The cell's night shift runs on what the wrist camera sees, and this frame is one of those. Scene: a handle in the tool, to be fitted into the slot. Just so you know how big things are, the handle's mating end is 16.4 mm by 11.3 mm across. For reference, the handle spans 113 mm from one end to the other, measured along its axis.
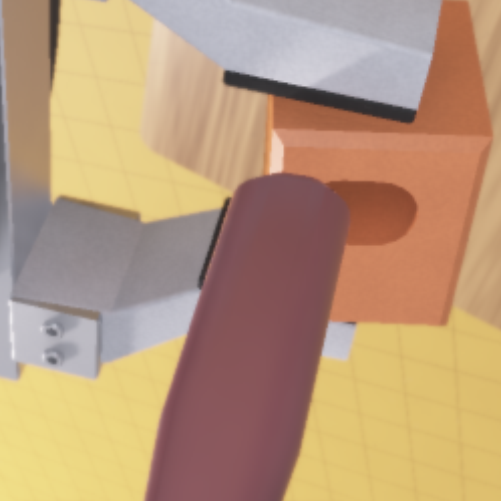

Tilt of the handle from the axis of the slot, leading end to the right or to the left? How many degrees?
Right, 10°
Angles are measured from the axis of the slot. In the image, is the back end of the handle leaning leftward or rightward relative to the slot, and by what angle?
Leftward, 10°
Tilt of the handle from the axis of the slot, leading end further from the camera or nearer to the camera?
Further
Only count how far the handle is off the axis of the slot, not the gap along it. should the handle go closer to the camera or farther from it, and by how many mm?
farther from the camera, 13 mm
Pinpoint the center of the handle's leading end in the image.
(295, 193)
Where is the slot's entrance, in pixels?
(357, 213)
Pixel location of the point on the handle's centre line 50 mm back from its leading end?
(215, 487)
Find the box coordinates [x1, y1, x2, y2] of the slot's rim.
[297, 180, 417, 245]
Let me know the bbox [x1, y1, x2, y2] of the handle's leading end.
[259, 172, 330, 213]
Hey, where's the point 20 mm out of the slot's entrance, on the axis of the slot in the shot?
(363, 312)
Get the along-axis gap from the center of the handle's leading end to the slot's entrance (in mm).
9 mm
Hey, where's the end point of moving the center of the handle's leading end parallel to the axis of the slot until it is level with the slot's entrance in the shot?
(294, 149)
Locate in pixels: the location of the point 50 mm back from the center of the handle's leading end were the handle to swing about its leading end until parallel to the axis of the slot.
(297, 500)
